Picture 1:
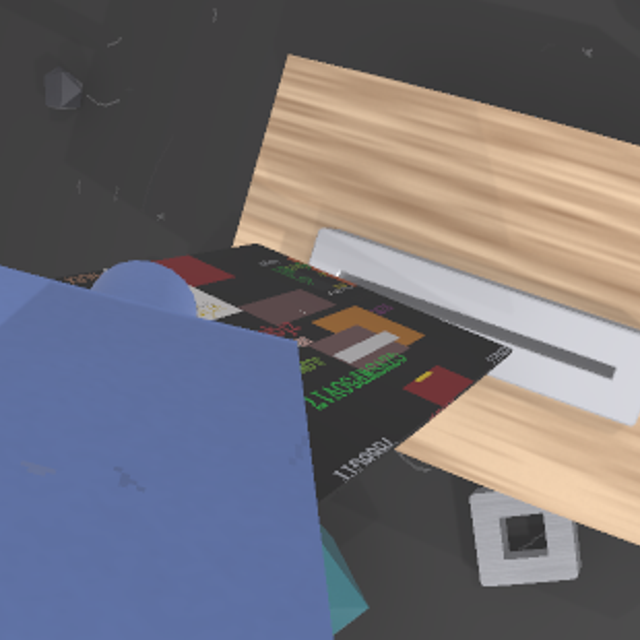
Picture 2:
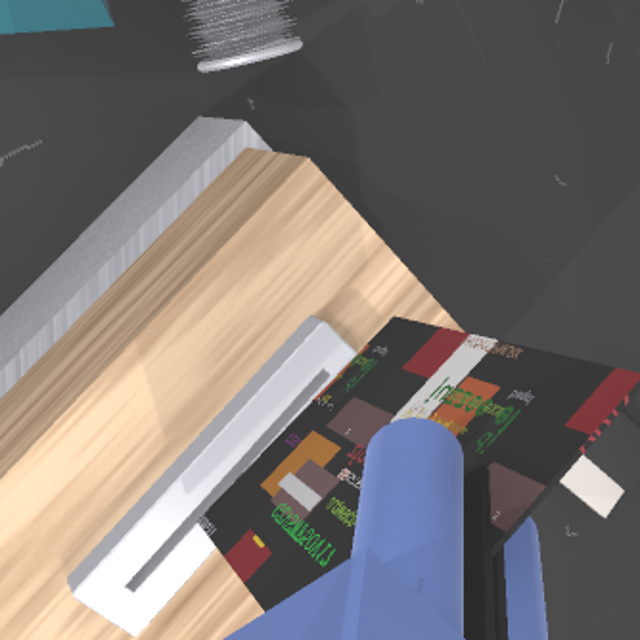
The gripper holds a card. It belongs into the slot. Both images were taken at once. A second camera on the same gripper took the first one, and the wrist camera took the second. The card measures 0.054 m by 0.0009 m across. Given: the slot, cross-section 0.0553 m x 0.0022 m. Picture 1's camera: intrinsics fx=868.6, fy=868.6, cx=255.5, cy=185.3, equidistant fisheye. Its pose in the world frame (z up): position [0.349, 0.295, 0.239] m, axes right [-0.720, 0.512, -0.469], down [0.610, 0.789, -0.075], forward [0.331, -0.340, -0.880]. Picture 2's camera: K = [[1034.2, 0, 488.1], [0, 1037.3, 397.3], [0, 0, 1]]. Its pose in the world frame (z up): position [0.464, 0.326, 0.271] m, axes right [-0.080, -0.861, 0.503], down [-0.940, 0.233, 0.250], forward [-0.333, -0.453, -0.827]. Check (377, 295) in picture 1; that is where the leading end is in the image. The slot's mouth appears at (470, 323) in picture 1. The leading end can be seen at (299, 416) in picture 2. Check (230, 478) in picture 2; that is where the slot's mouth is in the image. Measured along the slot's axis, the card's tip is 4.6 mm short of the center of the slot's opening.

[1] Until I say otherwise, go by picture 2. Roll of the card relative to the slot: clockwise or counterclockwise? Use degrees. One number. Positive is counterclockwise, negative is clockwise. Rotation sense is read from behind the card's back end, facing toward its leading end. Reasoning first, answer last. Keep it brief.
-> Across its leading end, its midline runs from (203, 516) to (390, 322)
Matched to the slot, that would run from (207, 520) to (386, 318)
So it's rolled about 2° clockwise
Final answer: -2

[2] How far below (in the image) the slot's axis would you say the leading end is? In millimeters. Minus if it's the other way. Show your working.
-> Leading end at (299, 416), slot at (230, 478)
Gap along the axis ≈ 4.6 mm
Pushed straight in, it lands at (291, 410)
Its miss has a component of 56.8 px toward the top of the picture
Scale that way ≈ 4.89 px/mm
Offset = 56.8 / 4.89 = 11.6 mm
Final answer: -11.6

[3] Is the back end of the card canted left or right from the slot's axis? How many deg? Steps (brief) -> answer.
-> Leading end at (299, 416)
50 mm back along its center line: (393, 474)
If it were straight, that would be at (415, 504)
The difference has a component of 19.5 px left
At about 6.13 px/mm, that's 19.5 / 6.13 = 3.2 mm
Its back end leans asin(3.2 / 50) = 4° that way, so its leading end points right
Final answer: Left, 4°

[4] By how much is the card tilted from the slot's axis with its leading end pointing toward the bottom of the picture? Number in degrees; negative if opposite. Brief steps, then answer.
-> Leading end at (299, 416)
50 mm back along its center line: (393, 474)
If it were straight, that would be at (415, 504)
The difference has a component of 33.5 px toward the top of the picture
At about 6.21 px/mm, that's 33.5 / 6.21 = 5.4 mm
Its back end leans asin(5.4 / 50) = 6° that way, so its leading end points toward the bottom of the picture
Final answer: 6
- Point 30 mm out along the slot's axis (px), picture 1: (423, 338)
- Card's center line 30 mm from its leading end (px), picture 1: (299, 324)
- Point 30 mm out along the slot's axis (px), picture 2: (283, 534)
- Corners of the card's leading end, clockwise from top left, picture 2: (388, 320), (391, 324), (205, 518), (201, 515)
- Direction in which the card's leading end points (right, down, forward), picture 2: [-0.44, -0.15, 0.88]
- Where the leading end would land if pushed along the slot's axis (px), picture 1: (385, 294)

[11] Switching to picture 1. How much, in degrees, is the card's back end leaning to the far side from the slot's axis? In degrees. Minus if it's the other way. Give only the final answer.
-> 5

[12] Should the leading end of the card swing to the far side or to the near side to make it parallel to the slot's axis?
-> Far side
